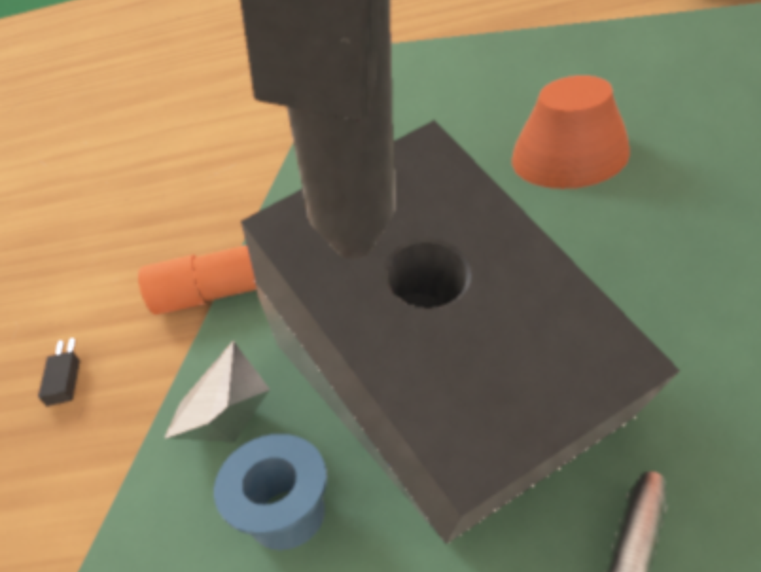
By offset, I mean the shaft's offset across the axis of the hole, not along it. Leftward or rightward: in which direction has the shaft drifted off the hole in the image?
Leftward
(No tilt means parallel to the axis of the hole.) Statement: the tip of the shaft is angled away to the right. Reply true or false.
true
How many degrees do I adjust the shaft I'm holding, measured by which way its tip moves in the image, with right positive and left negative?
-4°
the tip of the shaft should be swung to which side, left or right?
left
